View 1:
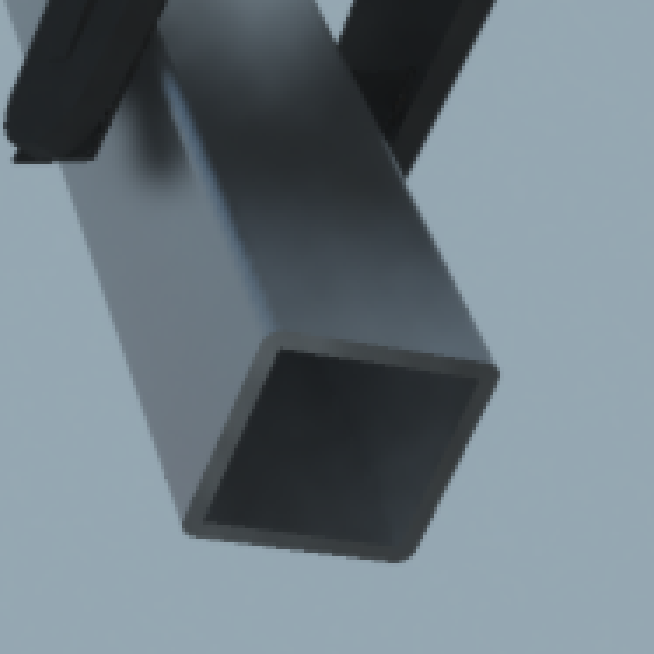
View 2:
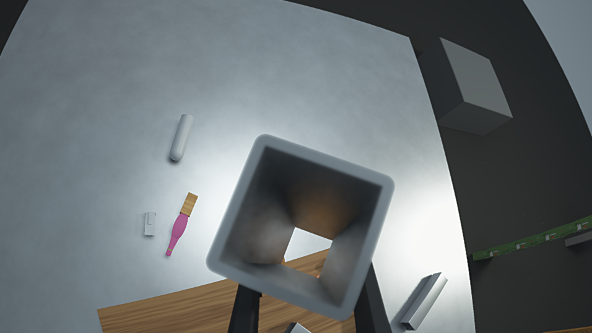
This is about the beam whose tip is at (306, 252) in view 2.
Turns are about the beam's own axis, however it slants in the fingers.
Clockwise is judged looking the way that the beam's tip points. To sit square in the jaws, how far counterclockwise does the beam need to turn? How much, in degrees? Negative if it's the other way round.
+21
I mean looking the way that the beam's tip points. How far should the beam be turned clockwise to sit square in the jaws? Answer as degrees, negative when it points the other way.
-21
